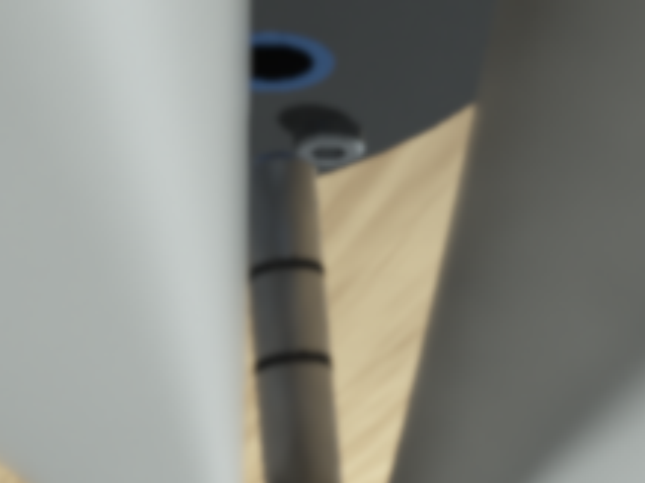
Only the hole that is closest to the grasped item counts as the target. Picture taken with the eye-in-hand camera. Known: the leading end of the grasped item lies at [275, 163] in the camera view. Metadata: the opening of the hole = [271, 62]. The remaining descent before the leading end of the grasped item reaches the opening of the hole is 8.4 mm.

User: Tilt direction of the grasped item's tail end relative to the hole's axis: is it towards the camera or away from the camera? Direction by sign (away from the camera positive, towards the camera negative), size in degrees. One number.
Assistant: -0.4

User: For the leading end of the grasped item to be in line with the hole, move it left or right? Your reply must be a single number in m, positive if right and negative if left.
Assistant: -0.0005
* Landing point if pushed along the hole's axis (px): [277, 63]

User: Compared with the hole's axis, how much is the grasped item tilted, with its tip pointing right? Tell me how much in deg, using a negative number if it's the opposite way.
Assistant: -5.6
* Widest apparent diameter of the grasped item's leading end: 55 px
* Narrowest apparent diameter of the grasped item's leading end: 22 px
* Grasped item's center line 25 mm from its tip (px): [301, 467]
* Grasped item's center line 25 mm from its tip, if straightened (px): [270, 469]
